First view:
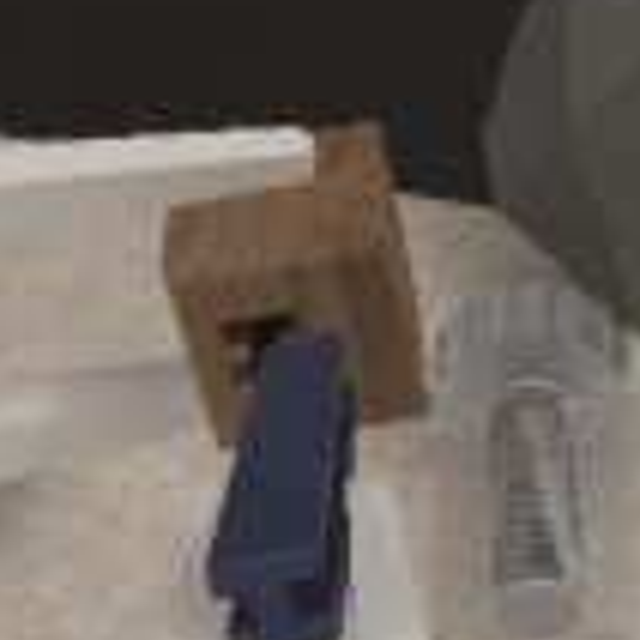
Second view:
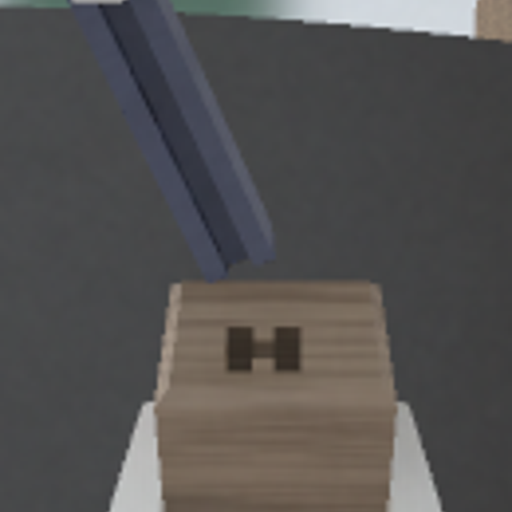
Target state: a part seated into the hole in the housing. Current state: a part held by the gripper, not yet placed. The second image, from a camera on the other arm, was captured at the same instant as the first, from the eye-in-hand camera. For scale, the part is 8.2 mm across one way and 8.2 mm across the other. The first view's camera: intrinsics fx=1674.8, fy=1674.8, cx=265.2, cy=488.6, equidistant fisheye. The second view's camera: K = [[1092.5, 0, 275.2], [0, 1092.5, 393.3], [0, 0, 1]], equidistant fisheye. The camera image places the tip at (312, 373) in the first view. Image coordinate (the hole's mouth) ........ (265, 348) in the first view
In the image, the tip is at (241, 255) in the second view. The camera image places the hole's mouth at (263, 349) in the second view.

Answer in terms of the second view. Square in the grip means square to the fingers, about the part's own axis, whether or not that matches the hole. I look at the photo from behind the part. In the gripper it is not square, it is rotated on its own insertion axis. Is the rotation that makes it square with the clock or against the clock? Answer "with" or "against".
with
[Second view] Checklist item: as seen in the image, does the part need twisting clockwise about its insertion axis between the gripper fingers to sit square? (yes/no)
Yes
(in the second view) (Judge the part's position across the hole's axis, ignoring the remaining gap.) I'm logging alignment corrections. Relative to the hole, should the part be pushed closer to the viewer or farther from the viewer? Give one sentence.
It should be pushed closer to the viewer.
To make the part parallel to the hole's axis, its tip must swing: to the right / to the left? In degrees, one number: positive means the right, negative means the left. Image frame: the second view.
-21
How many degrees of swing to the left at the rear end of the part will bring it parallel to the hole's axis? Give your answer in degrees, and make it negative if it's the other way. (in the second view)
-21
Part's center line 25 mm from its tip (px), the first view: (299, 452)
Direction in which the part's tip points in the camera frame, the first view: [0.08, -0.36, 0.93]
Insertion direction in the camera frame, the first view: [0.01, -0.67, 0.74]
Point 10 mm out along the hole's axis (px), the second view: (262, 276)
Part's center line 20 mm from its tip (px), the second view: (171, 108)
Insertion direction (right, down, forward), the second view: [0.00, 0.79, 0.62]
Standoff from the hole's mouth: 9 mm
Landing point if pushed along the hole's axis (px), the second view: (242, 321)
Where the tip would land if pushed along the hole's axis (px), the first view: (311, 322)
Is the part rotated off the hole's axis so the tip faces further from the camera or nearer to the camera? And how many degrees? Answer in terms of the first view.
21 degrees further
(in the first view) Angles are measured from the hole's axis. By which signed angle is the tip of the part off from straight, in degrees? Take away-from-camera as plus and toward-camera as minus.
+21°
